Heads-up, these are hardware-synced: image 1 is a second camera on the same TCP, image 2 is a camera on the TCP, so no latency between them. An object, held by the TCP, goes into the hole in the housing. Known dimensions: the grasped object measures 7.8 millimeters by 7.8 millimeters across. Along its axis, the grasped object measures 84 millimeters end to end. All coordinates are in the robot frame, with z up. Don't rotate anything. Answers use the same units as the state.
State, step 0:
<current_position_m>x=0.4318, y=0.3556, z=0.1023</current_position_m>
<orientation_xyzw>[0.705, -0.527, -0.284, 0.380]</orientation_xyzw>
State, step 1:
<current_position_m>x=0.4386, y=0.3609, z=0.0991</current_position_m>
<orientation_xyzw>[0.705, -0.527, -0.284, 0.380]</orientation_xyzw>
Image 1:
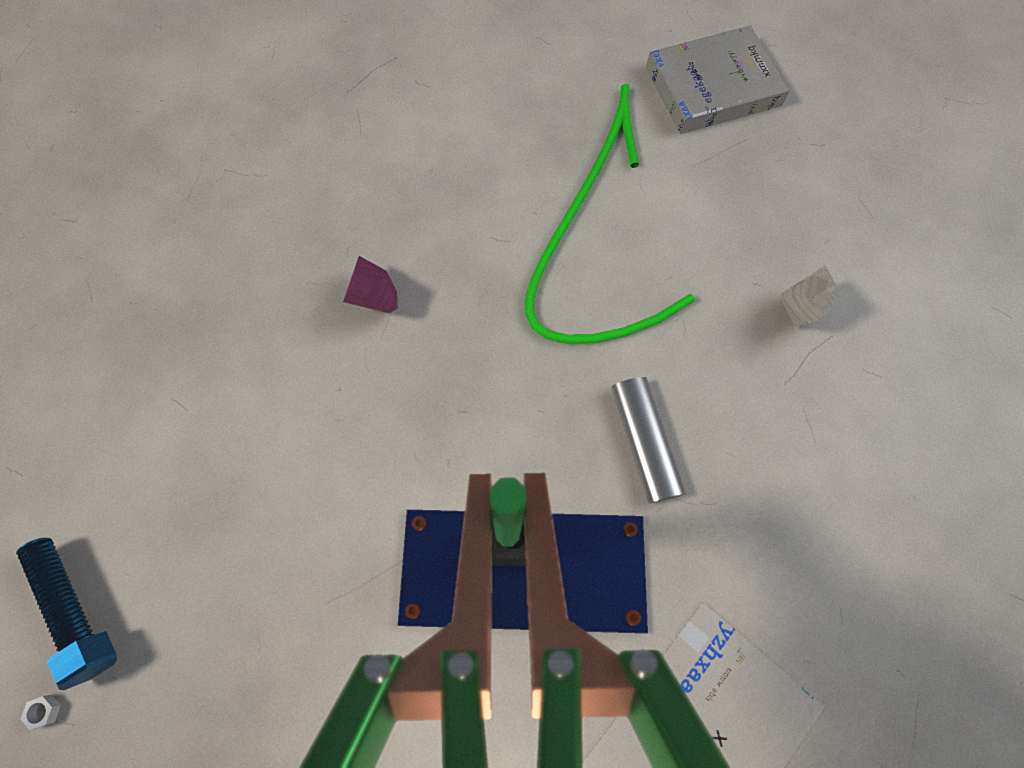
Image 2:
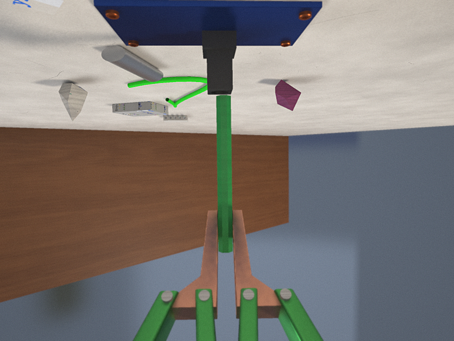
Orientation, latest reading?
[0.705, -0.527, -0.284, 0.380]
